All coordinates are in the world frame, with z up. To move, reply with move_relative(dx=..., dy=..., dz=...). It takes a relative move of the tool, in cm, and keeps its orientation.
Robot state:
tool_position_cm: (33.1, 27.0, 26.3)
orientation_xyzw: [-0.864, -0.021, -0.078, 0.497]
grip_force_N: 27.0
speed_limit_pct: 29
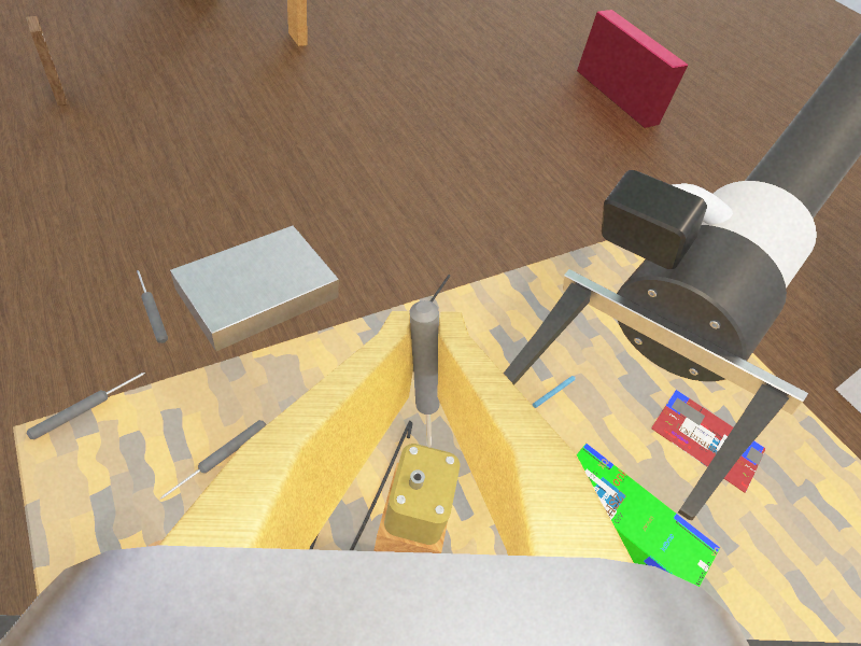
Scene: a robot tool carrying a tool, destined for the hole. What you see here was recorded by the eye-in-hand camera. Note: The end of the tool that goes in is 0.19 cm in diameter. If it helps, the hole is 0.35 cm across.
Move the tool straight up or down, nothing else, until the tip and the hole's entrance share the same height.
move_relative(dx=0.0, dy=0.0, dz=-3.3)
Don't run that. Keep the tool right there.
move_relative(dx=0.0, dy=0.0, dz=0.0)
